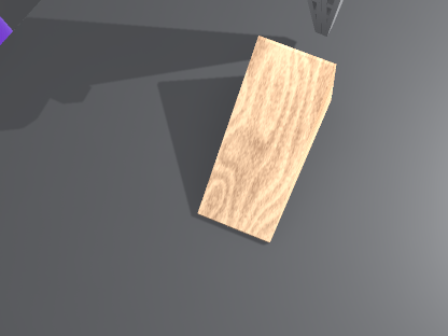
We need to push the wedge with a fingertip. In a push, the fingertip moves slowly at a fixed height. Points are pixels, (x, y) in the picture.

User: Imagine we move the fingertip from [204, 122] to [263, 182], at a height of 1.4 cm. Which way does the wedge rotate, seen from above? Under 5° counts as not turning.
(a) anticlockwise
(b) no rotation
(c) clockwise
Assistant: a
